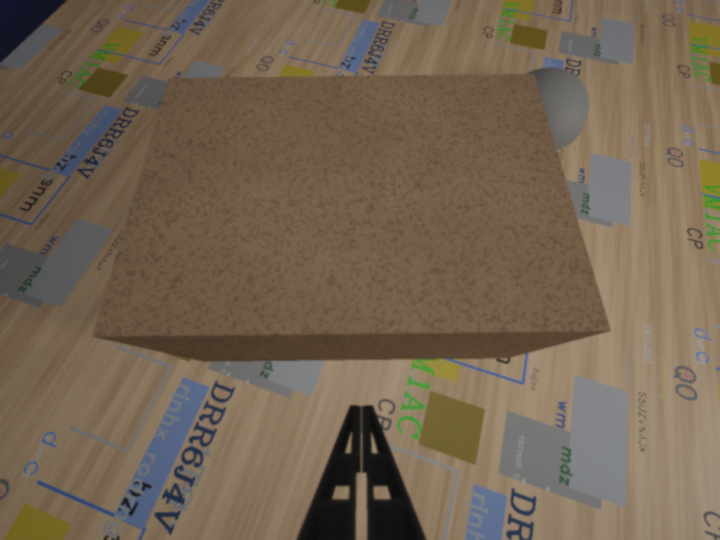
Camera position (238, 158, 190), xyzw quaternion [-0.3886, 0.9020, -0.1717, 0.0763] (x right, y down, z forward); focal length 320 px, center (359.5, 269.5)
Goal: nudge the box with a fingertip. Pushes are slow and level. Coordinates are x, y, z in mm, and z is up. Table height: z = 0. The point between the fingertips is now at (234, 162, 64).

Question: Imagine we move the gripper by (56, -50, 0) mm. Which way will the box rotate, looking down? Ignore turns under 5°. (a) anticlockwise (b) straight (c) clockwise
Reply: b

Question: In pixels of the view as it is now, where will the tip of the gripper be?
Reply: (356, 228)

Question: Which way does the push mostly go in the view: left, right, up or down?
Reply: up

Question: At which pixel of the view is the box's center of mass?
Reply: (353, 231)

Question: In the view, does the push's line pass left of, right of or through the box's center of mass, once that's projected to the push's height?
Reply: Through it

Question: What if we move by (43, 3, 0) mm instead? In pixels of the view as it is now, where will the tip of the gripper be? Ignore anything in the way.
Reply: (281, 331)

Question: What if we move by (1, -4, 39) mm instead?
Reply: (370, 405)

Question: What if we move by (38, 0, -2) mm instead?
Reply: (296, 334)
